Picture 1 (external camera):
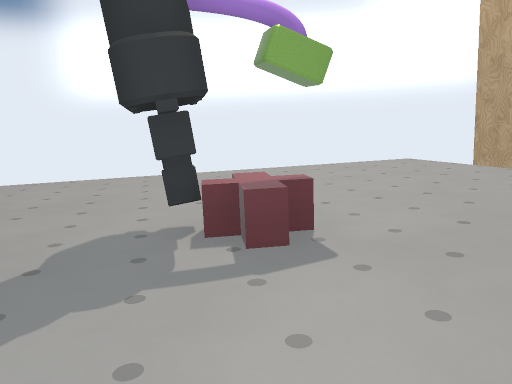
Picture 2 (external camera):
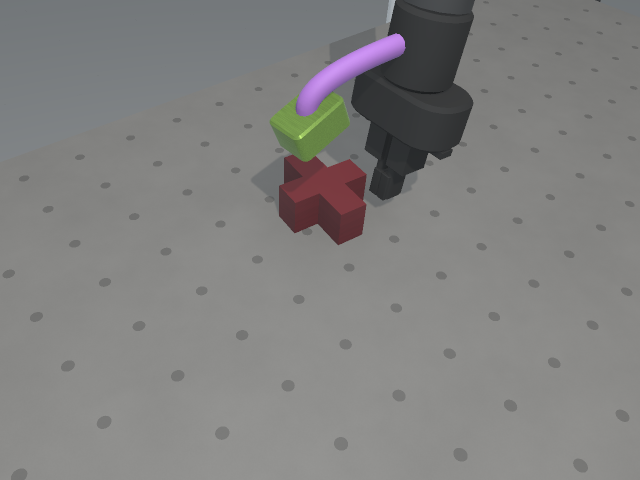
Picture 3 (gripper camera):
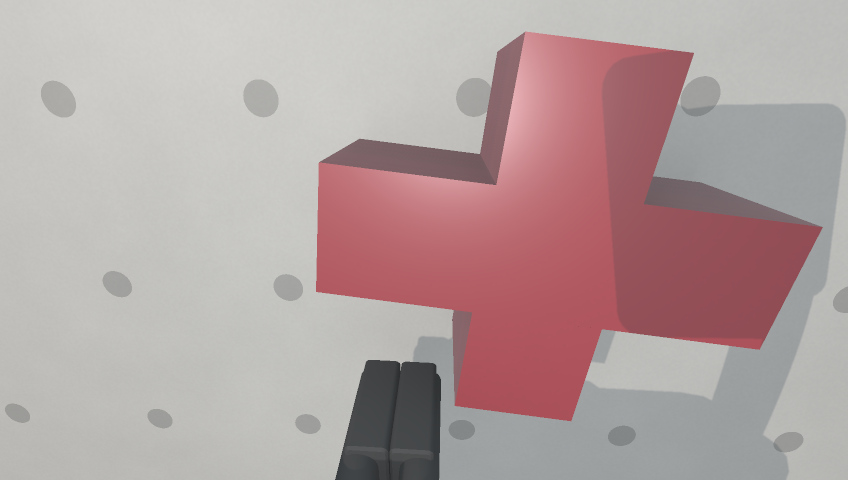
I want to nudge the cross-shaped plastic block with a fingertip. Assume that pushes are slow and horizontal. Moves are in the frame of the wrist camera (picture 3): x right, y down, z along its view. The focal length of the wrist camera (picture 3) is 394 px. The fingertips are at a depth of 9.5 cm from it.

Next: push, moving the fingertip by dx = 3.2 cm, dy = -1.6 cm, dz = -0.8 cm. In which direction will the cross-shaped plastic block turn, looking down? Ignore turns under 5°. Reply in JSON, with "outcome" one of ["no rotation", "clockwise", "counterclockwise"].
{"outcome": "counterclockwise"}
